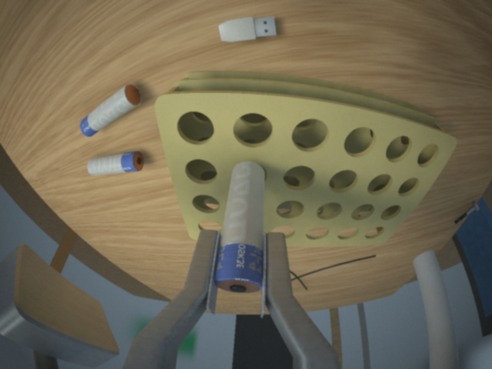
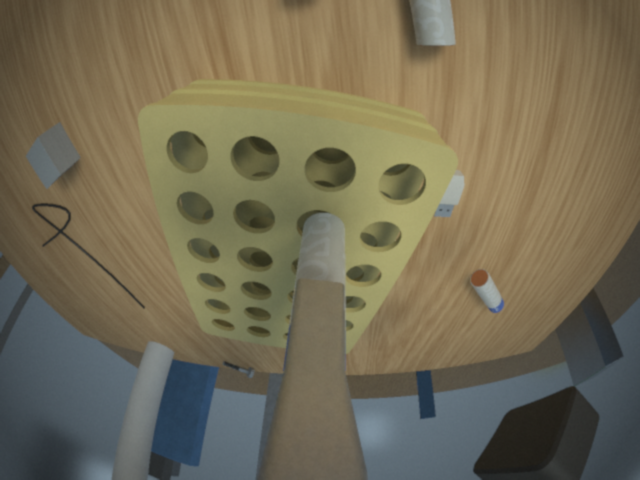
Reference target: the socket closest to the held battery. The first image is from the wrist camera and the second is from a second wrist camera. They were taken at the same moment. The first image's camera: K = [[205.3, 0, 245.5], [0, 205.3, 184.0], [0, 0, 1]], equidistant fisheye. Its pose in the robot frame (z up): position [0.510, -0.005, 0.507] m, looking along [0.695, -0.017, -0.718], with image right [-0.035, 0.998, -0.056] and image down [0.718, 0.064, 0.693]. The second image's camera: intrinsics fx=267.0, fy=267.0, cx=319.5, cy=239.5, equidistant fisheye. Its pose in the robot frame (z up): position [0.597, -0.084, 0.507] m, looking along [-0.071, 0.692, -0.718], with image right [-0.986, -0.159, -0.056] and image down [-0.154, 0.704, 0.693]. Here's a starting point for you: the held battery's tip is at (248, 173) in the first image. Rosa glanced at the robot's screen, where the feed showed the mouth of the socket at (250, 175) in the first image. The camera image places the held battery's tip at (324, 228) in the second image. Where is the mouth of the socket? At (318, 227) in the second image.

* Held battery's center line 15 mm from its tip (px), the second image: (322, 252)
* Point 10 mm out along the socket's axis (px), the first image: (249, 187)
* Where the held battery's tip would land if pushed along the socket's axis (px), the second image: (324, 226)
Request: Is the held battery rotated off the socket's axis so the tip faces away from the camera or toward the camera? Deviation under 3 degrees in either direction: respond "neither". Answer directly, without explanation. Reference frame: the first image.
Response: neither
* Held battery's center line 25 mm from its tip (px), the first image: (245, 207)
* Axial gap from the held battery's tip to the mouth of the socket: 1.4 mm
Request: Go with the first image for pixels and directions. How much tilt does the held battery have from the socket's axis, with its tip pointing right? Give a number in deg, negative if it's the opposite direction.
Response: 0.6
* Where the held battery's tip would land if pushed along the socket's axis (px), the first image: (248, 171)
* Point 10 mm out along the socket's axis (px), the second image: (316, 243)
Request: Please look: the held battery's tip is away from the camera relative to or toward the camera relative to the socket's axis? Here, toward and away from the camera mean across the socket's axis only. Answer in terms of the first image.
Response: Toward
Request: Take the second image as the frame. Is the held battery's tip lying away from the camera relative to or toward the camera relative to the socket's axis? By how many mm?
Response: 0.9 mm toward
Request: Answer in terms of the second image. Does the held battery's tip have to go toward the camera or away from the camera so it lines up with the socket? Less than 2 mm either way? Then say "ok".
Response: ok
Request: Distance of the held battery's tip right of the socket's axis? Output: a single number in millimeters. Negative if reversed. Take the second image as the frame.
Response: 2.8
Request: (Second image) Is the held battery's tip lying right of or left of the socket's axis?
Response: Right
